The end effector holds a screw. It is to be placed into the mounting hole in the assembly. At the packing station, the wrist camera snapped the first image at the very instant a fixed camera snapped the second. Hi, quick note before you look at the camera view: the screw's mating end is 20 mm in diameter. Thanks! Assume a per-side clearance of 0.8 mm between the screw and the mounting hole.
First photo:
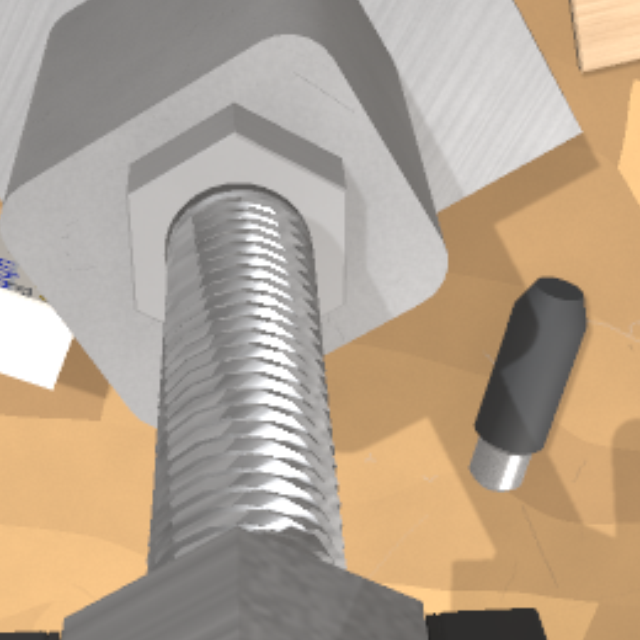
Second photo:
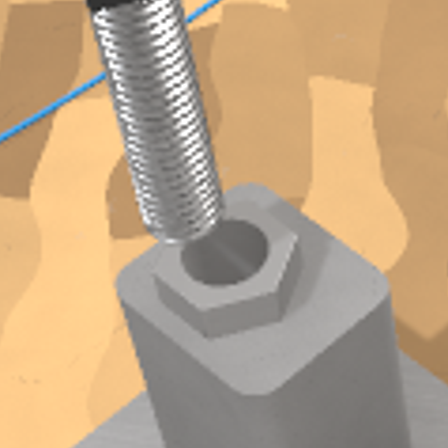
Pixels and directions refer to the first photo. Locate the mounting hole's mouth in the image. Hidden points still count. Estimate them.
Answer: (238, 252)

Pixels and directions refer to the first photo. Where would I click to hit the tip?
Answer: (241, 253)

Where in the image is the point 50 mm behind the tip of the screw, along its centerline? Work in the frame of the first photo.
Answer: (244, 456)

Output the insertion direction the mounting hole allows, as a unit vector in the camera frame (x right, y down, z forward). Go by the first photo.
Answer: [-0.03, -0.54, 0.84]

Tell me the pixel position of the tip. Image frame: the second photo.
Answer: (184, 215)

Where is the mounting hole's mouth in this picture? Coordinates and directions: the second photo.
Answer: (225, 252)

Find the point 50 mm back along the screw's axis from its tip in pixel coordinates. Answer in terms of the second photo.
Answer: (149, 64)

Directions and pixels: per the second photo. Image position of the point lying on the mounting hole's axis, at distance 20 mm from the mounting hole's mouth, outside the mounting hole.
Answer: (212, 197)

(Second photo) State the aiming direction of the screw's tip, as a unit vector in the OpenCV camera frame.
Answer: [-0.02, 0.66, 0.75]

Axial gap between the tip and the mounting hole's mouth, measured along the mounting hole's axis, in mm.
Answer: 15.9 mm

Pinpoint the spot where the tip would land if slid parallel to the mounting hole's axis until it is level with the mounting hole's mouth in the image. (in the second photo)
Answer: (195, 258)

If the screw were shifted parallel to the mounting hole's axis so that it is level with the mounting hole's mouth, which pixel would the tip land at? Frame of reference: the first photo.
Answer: (239, 205)

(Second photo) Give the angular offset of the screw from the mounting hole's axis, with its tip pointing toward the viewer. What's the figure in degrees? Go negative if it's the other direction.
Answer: -0.3

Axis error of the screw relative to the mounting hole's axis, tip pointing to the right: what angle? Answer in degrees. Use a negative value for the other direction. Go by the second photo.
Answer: -0.8

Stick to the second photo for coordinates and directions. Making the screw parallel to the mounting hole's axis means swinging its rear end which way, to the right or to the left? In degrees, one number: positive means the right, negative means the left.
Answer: -0.8

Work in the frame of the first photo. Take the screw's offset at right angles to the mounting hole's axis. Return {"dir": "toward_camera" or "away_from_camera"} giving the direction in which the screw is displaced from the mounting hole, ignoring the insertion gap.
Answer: {"dir": "toward_camera"}

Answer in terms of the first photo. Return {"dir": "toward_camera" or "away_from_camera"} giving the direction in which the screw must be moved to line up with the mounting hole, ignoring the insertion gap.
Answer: {"dir": "away_from_camera"}
